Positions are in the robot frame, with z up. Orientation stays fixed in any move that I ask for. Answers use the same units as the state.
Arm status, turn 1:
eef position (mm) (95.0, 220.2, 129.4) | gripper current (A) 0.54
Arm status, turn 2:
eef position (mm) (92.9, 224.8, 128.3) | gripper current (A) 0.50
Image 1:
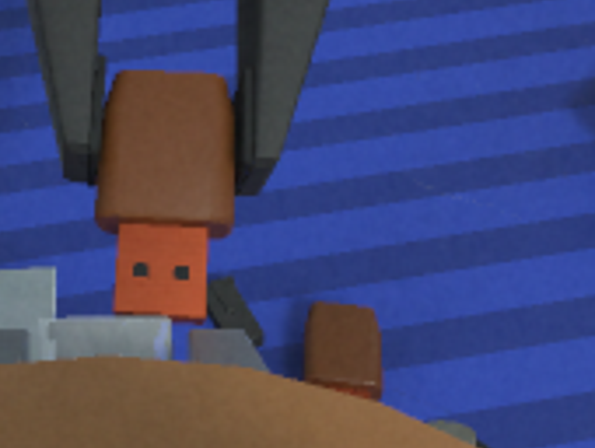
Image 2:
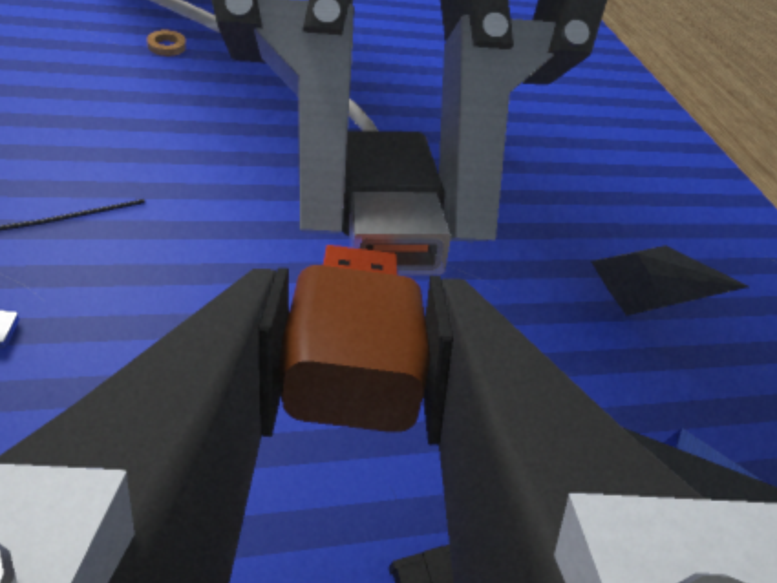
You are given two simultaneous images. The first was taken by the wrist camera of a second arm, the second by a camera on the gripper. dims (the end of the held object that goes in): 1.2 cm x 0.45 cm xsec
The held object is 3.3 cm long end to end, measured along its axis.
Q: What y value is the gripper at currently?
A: 224.8
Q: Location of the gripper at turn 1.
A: (95.0, 220.2, 129.4)
